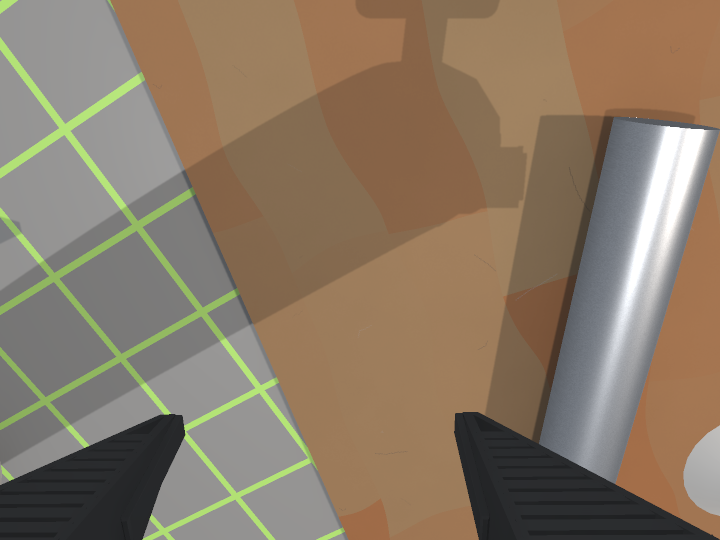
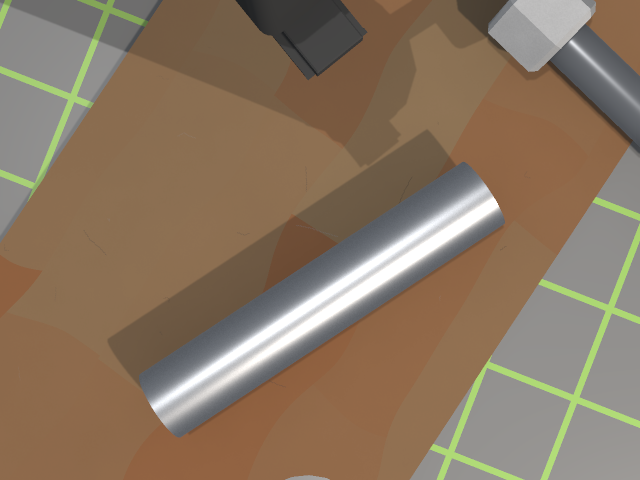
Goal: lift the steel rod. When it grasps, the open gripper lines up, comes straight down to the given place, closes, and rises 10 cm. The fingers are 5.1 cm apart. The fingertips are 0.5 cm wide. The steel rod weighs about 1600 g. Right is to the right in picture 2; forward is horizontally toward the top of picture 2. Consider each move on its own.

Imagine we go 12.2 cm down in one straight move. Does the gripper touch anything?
No

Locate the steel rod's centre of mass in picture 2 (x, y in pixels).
[322, 299]

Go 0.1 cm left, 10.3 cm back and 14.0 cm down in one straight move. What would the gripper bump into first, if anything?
The steel rod
